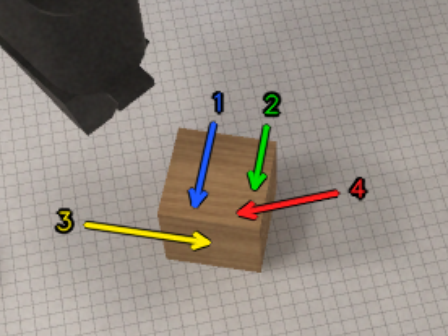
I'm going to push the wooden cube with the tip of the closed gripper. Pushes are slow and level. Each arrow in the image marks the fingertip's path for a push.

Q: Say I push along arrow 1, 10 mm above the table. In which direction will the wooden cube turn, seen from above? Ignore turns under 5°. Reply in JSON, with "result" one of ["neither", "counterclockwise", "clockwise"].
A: {"result": "counterclockwise"}
